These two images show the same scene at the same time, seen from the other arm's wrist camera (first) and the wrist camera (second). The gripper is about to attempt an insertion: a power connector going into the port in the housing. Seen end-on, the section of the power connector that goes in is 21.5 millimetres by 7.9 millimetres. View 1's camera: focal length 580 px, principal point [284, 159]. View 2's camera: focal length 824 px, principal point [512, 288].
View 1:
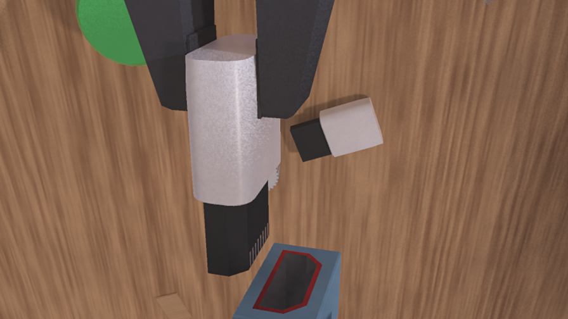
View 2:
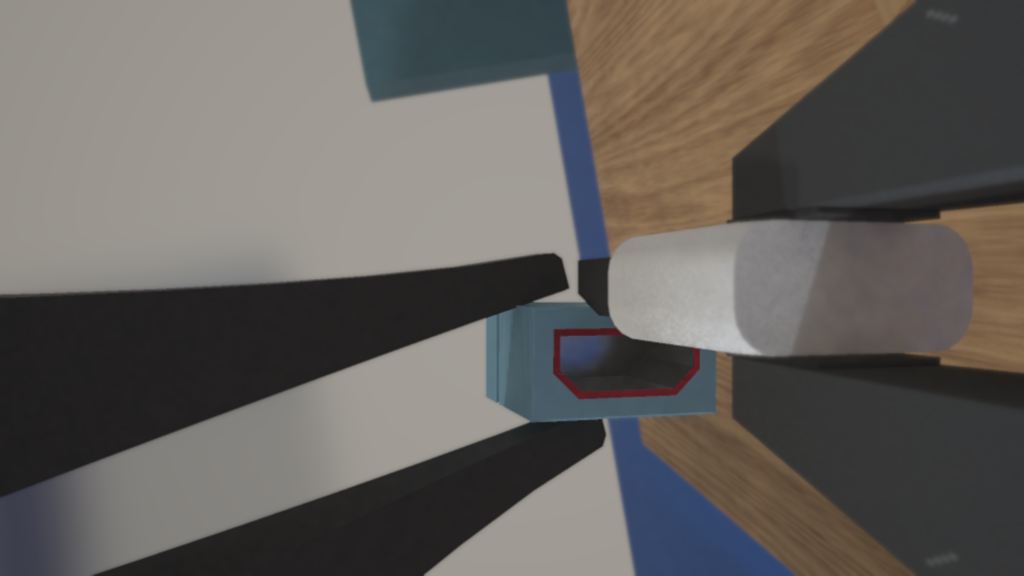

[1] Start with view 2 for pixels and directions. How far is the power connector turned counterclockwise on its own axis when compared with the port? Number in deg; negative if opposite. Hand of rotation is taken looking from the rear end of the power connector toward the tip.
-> 0
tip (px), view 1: [242, 250]
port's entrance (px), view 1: [291, 280]
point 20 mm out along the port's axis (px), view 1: [292, 198]
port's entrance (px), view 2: [628, 362]
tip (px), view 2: [646, 288]
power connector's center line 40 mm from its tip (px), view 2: [821, 288]
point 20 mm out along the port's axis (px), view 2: [693, 377]
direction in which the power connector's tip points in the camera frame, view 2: [-0.27, 0.00, 0.96]
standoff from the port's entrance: 5.6 mm
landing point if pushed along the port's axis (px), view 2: [630, 287]
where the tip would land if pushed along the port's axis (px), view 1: [243, 272]
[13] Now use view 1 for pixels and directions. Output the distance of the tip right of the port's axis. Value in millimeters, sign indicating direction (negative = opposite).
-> -10.9
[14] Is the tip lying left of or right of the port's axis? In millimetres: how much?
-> left, 10.9 mm
